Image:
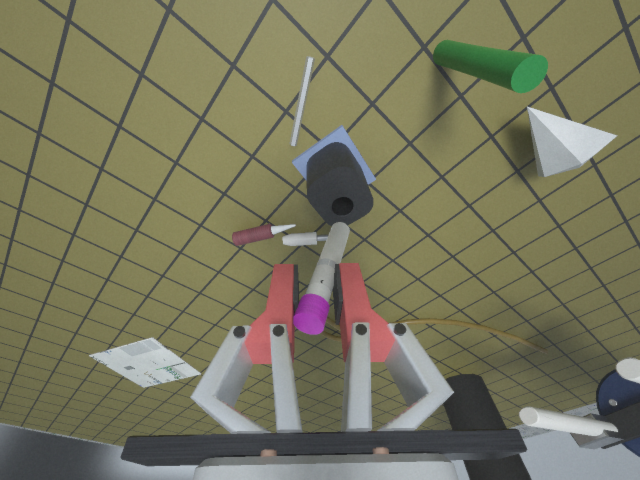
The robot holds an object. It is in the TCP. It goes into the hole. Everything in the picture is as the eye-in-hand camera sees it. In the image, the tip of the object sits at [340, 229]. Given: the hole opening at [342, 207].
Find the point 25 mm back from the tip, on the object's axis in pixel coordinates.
[332, 253]

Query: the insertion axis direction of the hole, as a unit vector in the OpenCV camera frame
[-0.01, -0.62, 0.78]

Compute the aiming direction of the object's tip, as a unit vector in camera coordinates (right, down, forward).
[0.28, -0.58, 0.76]

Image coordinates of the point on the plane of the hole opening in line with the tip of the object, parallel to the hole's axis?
[339, 219]

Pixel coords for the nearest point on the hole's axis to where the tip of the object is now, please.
[344, 216]

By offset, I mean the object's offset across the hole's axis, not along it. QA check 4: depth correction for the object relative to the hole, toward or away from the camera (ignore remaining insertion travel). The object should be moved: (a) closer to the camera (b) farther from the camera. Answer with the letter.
a

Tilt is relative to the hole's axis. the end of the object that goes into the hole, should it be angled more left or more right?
left

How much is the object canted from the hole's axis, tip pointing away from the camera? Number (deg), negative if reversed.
5
